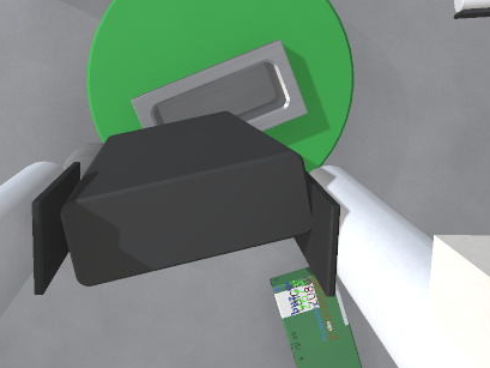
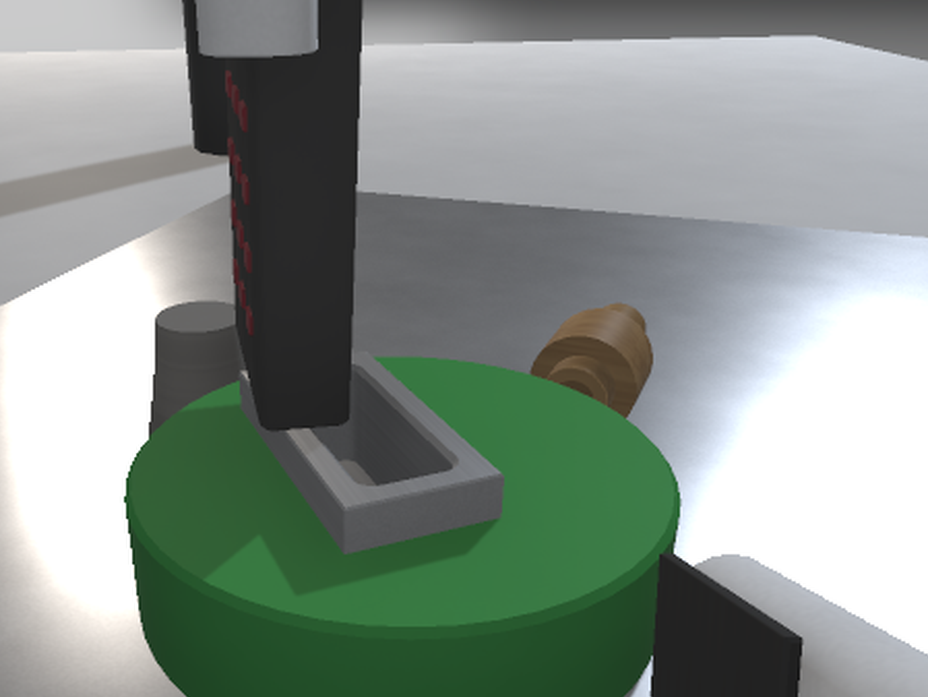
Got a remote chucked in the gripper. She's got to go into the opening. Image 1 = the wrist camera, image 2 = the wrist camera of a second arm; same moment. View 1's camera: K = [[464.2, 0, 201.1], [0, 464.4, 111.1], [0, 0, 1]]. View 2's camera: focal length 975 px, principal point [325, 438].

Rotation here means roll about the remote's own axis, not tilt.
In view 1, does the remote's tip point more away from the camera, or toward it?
away
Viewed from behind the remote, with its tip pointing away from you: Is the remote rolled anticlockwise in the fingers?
yes
